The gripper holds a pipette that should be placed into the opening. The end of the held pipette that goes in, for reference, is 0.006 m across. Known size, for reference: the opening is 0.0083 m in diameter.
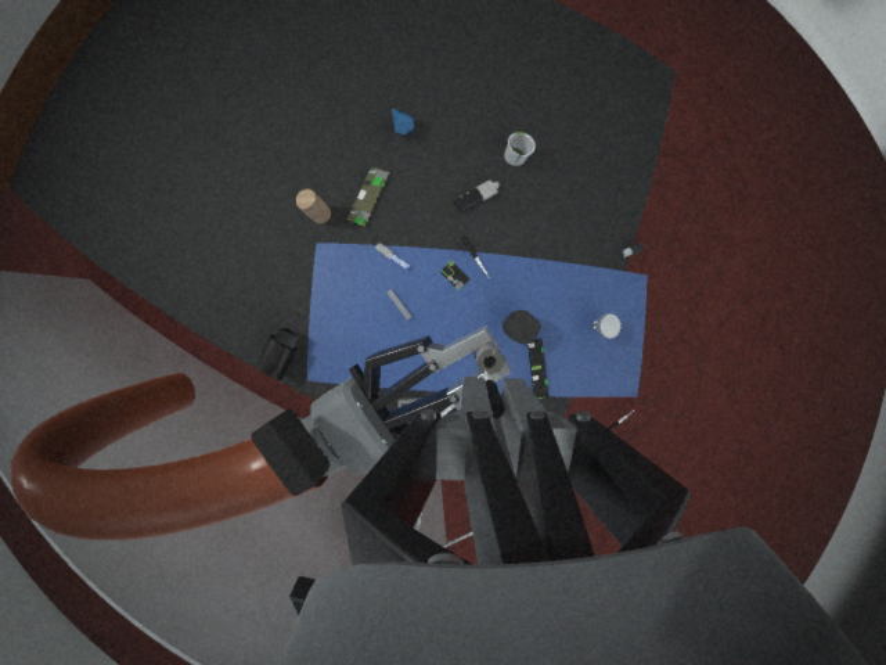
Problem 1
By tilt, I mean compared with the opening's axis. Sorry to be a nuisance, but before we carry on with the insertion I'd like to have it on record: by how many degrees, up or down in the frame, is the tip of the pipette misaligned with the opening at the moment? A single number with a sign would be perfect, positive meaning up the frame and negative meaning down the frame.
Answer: -2°
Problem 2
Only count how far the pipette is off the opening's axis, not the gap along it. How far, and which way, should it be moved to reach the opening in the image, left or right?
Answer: 3.6 mm right
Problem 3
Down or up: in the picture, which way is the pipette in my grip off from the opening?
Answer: down
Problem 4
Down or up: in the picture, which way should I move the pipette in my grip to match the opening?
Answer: up
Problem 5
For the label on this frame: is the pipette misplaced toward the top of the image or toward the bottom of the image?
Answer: Bottom
